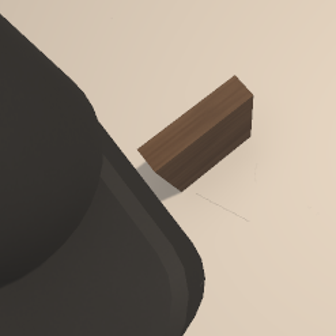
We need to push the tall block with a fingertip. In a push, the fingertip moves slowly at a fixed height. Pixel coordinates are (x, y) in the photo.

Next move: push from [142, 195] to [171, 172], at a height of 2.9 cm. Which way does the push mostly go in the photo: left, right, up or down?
right

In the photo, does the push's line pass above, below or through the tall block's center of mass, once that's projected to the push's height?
Through it

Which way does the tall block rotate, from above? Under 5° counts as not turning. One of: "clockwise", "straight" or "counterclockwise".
straight
